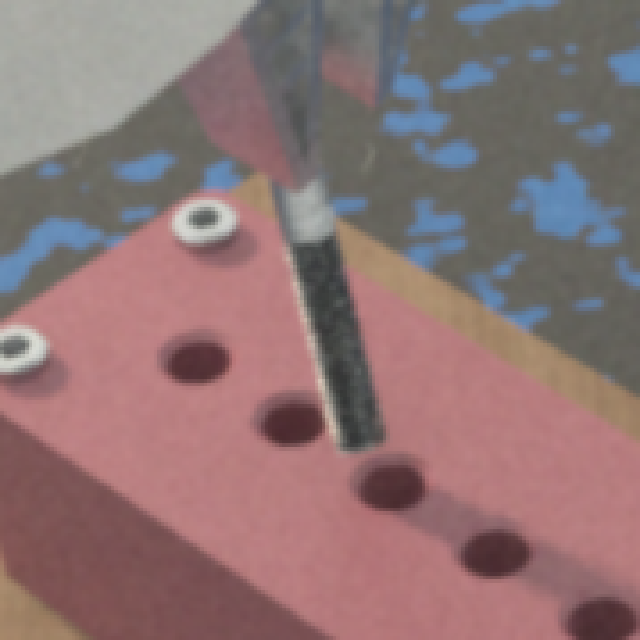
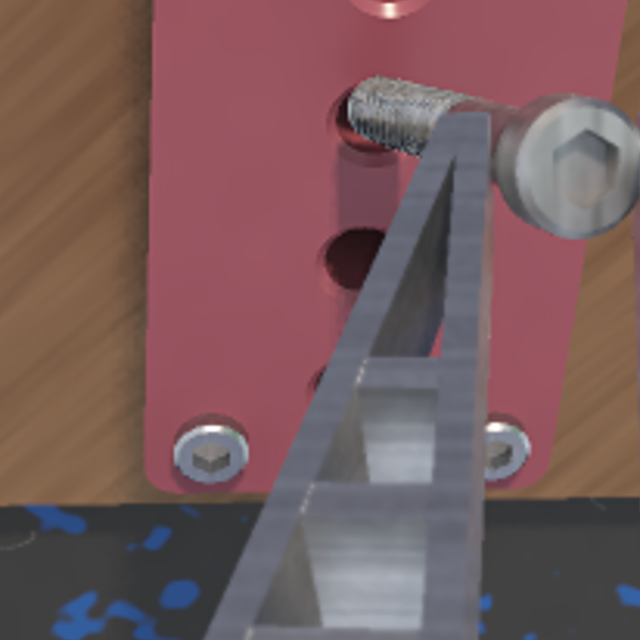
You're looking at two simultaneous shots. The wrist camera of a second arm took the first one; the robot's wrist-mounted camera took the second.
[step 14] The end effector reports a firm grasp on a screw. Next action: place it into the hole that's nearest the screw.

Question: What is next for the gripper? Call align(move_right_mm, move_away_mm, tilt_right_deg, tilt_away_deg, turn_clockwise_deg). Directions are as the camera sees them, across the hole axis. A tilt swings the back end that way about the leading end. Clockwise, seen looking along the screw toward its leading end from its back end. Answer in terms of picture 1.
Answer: align(2.1, -2.1, 5, -26, 0)
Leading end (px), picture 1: (362, 445)
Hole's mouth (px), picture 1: (392, 481)
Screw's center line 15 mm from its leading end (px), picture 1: (322, 283)
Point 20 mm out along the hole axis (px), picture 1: (367, 309)
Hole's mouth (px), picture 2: (376, 124)
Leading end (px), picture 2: (378, 108)
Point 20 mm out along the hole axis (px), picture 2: (403, 272)
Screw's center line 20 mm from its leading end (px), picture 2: (476, 137)
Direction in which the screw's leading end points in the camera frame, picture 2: [-0.37, -0.09, 0.92]
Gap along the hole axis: 2.9 mm
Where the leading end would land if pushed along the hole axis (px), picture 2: (374, 90)
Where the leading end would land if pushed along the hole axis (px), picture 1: (366, 469)
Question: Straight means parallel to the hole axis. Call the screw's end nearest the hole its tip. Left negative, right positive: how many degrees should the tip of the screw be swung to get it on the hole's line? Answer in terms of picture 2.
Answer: 17°
